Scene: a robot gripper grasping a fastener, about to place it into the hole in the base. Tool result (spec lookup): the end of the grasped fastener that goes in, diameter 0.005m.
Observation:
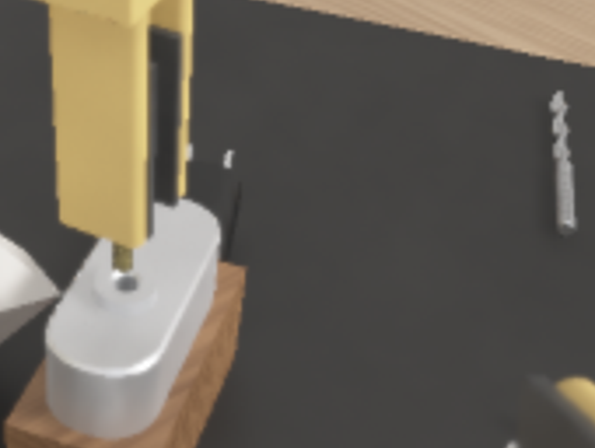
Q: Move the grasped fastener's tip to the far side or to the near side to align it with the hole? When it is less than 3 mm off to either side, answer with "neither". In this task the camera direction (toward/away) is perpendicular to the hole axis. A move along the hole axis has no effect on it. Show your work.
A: Bottom at (122, 266), hole at (126, 280)
Gap along the axis ≈ 6.0 mm
Pushed straight in, it lands at (121, 286)
Its miss has a component of 5.2 px to the near side
Scale that way ≈ 3.01 px/mm
Offset = 5.2 / 3.01 = 1.7 mm
So: neither
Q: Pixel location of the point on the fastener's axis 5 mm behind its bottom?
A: (122, 249)
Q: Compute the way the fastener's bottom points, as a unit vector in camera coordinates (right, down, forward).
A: [0.02, 0.74, 0.67]
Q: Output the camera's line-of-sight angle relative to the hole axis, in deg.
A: 47°
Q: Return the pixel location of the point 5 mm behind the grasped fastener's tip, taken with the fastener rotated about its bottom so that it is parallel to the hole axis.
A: (123, 249)
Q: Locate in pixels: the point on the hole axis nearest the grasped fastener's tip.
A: (126, 261)
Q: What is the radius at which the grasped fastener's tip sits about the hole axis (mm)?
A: 2.0 mm
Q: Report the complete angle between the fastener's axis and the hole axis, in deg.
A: 2°
